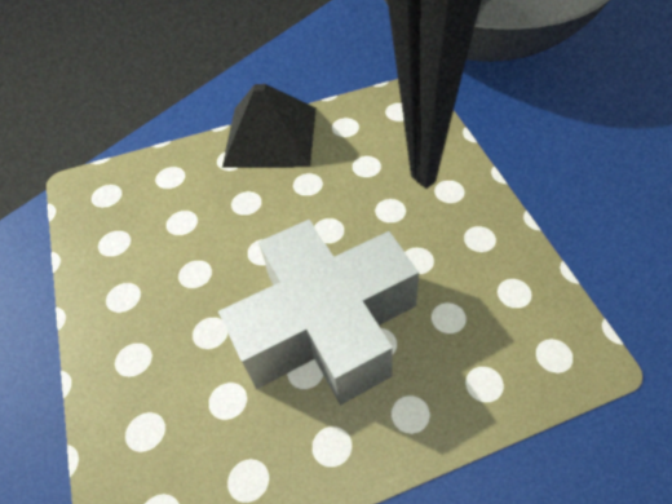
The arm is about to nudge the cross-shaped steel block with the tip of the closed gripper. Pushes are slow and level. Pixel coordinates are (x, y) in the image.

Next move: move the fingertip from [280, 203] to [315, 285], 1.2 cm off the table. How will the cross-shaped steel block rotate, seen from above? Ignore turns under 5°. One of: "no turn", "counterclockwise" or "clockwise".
no turn

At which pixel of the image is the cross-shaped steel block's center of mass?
[324, 308]

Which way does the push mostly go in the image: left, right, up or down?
down
